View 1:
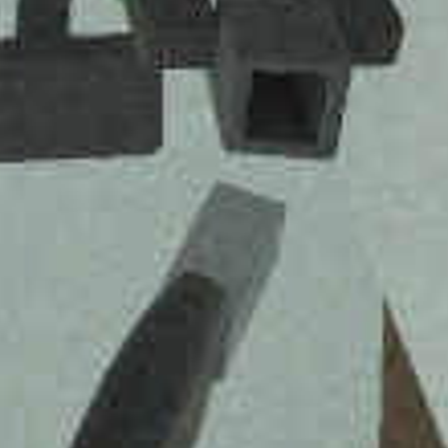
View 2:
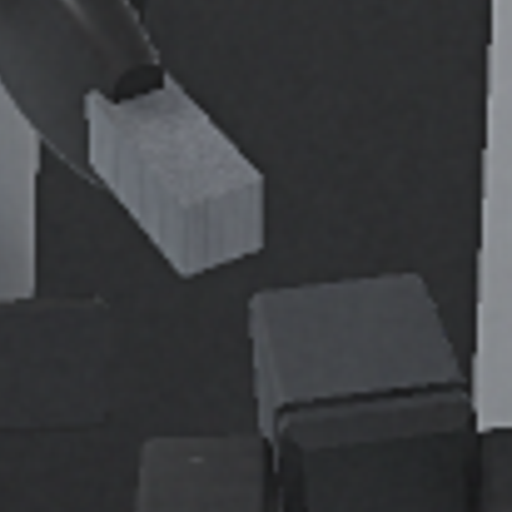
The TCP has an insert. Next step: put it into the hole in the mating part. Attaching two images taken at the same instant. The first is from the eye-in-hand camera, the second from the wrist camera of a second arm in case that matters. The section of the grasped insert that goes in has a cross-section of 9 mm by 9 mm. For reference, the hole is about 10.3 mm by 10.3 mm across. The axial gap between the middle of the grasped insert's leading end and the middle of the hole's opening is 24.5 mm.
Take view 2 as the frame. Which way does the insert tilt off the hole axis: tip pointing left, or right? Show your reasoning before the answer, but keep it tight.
Tip at (224, 229)
30 mm back along its center line: (90, 74)
If it were straight, that would be at (199, 115)
The difference has a component of 92.9 px left
At about 8.98 px/mm, that's 92.9 / 8.98 = 10.3 mm
Its tail end leans asin(10.3 / 30) = 20° that way, so its tip points right
=> right

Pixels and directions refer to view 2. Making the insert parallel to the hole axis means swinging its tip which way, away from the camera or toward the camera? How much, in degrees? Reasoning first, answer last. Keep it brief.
Tip at (224, 229)
30 mm back along its center line: (90, 74)
If it were straight, that would be at (199, 115)
The difference has a component of 79.1 px toward the camera
At about 8.36 px/mm, that's 79.1 / 8.36 = 9.5 mm
Its tail end leans asin(9.5 / 30) = 18° that way, so its tip points away from the camera
=> toward, 18°

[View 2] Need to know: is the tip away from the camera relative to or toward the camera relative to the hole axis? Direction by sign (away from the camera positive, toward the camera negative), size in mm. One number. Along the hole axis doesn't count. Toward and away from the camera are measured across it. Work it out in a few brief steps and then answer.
View 2: tip at (224, 229), hole at (341, 359)
View 1: tip at (247, 216), hole at (287, 108)
Let g be the gap along the axis, d the offset away from view 2's camera, and s the offset to the right in view 2
s ≈ -7.5 mm
In view 2 it looks 15.4 mm out along the axis: 0.5 g - 0.87 d - 0.03 s = 15.4
In view 1 it looks -8.2 mm across the axis (right is positive): 0.54 d + 0.84 s = -8.2
Solving: g = 24.2 mm, d = -3.5 mm
=> -3.5

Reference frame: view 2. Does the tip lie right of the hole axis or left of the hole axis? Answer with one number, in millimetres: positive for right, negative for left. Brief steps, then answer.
Tip at (224, 229), hole at (341, 359)
Gap along the axis ≈ 24.5 mm
Pushed straight in, it lands at (250, 348)
Its miss has a component of 85.2 px left
Scale that way ≈ 11.34 px/mm
Offset = 85.2 / 11.34 = 7.5 mm
=> -7.5
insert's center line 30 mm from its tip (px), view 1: (159, 401)
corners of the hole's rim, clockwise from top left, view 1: (254, 70), (332, 76), (319, 144), (243, 138)
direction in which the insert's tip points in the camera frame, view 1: [0.43, -0.57, 0.70]
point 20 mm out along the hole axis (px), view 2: (310, 260)
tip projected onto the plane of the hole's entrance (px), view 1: (225, 118)
